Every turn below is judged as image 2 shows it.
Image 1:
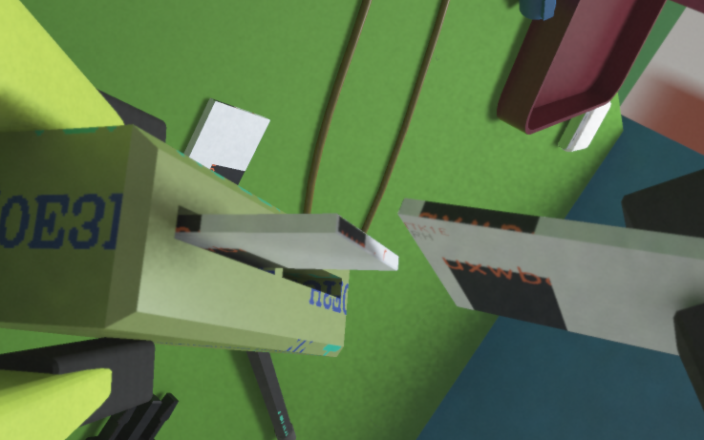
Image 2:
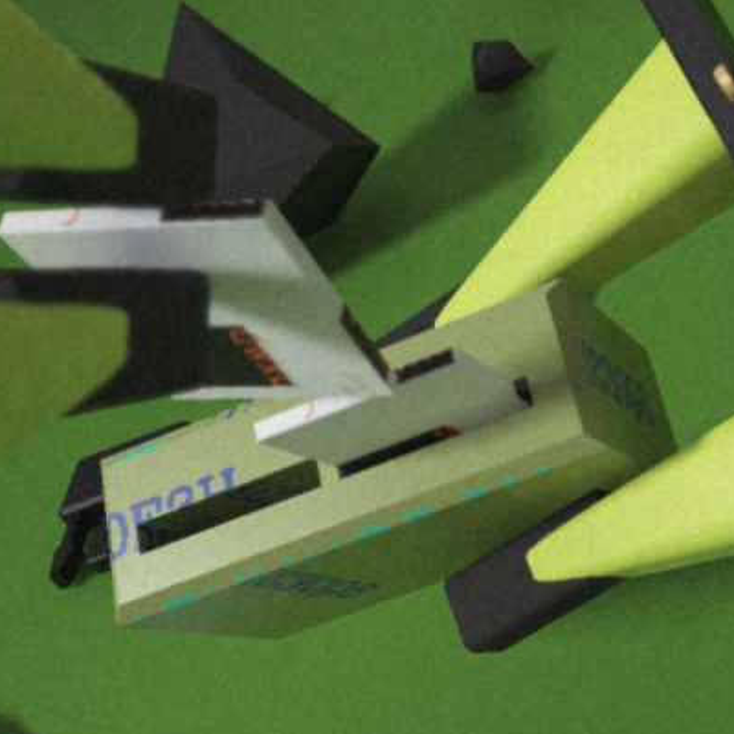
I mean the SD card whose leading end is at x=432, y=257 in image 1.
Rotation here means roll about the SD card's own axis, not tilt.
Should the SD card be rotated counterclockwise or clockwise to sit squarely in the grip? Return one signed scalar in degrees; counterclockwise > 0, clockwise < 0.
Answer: -4
